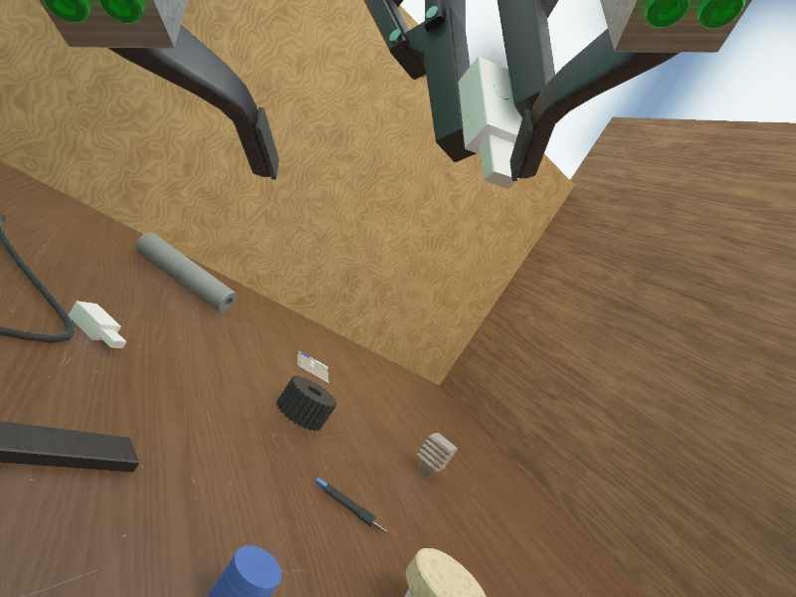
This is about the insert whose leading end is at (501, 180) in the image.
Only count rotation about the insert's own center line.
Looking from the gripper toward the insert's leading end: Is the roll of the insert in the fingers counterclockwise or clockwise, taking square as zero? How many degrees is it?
clockwise, 28 deg
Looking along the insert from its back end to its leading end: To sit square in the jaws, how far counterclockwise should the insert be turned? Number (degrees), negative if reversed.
28
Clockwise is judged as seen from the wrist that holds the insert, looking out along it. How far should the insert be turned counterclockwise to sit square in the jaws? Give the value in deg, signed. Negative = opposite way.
28
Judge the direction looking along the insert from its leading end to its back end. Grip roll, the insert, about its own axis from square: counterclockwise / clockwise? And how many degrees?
counterclockwise, 28 deg
